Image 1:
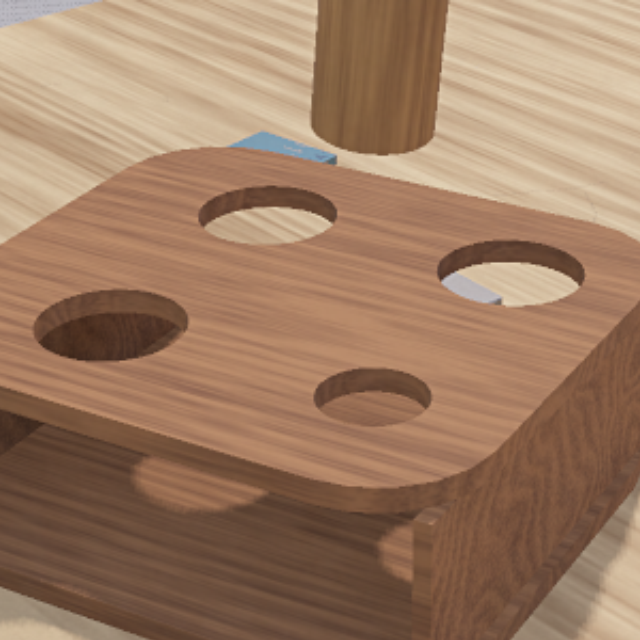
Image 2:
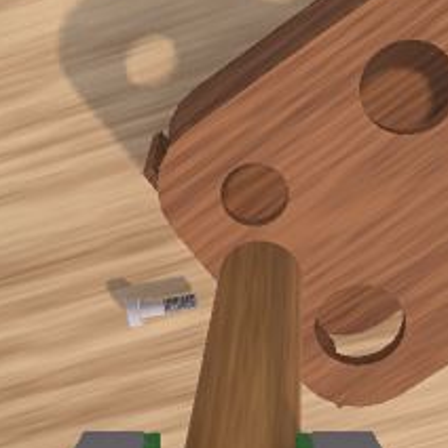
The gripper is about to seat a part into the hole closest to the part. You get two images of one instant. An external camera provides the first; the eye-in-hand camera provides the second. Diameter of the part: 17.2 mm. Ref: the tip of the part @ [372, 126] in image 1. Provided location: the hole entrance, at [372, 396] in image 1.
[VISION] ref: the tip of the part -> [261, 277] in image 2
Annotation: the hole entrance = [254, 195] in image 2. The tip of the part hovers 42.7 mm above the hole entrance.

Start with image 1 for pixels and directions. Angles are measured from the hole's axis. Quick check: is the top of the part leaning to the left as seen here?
No.
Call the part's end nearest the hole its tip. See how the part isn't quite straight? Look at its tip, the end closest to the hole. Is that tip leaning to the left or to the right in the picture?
Left
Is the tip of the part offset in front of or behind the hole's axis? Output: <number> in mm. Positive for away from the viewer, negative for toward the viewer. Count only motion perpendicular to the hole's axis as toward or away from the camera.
-0.1
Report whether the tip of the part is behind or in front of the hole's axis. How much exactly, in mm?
0.1 mm in front
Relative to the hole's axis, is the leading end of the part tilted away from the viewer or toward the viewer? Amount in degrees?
4° away
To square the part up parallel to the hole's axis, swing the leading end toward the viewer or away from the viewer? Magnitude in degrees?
4° toward
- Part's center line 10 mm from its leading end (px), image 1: [378, 58]
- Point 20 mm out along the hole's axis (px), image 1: [372, 275]
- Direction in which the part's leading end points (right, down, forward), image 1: [-0.08, 0.80, 0.59]
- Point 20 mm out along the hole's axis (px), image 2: [257, 229]
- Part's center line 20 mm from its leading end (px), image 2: [254, 336]
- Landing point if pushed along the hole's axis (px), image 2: [254, 194]
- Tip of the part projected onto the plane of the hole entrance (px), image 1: [372, 396]
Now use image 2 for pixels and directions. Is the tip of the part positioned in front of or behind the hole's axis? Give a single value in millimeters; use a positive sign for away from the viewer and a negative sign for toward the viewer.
0.0
